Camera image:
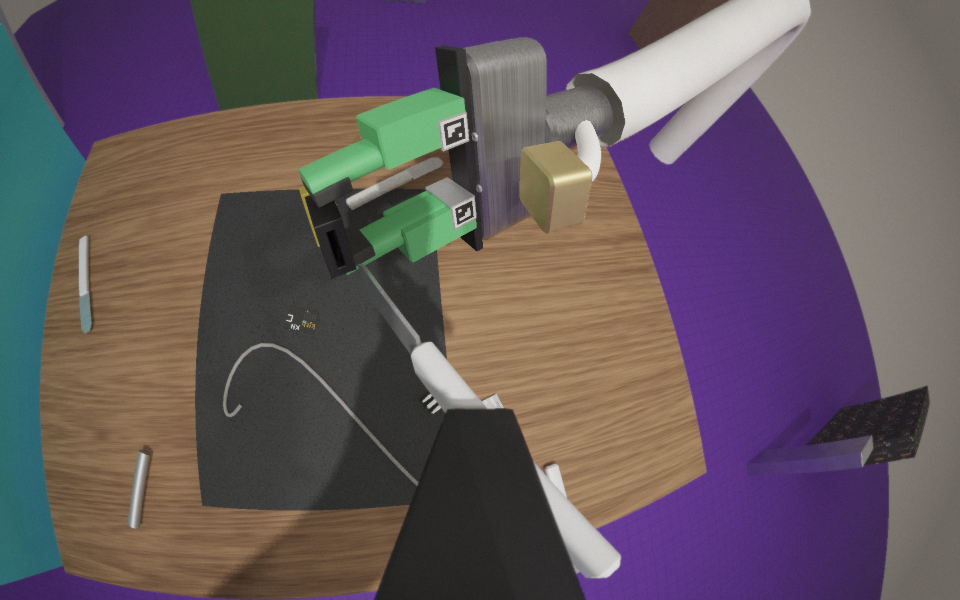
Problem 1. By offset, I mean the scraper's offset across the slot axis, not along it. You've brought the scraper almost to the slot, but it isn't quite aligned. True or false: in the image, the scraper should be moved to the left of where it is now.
True
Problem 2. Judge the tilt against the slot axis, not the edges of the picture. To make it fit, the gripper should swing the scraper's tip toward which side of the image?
Right
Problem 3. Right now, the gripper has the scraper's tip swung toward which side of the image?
Left
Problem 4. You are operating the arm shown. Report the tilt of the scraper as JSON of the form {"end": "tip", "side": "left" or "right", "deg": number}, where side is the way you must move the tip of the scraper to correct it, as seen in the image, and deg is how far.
{"end": "tip", "side": "right", "deg": 7.2}
